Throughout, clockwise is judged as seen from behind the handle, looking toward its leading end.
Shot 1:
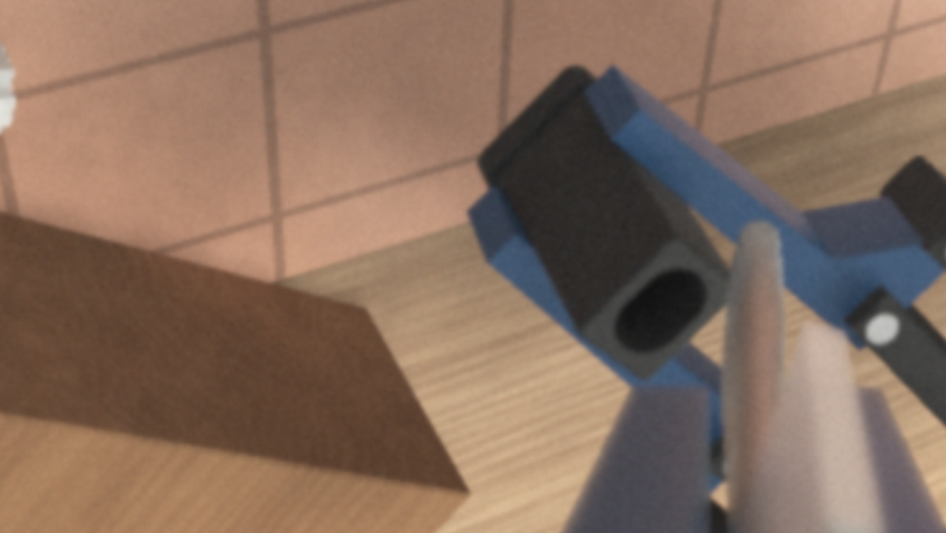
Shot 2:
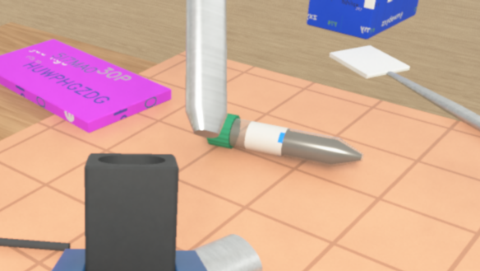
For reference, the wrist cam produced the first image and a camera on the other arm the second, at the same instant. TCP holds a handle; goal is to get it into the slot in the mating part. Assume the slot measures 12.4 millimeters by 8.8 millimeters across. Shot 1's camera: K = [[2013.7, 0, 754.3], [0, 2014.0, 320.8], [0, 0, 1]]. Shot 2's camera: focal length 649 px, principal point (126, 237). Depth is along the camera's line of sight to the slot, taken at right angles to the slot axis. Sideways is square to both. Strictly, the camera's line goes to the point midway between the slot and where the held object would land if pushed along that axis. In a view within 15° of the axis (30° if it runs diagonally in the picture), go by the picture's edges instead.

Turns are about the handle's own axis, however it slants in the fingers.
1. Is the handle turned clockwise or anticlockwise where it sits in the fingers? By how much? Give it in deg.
Clockwise, 17 degrees
